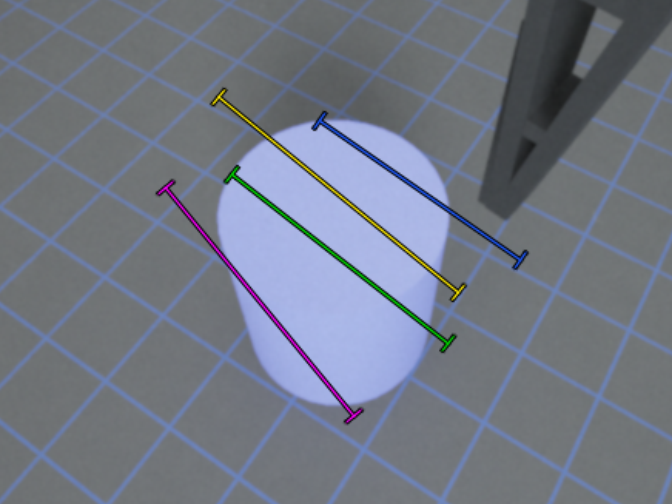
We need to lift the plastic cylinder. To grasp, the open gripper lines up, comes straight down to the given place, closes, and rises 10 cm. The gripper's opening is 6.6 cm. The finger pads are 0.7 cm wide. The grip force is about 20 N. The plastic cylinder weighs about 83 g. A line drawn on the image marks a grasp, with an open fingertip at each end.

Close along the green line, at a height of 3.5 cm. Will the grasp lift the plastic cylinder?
Yes
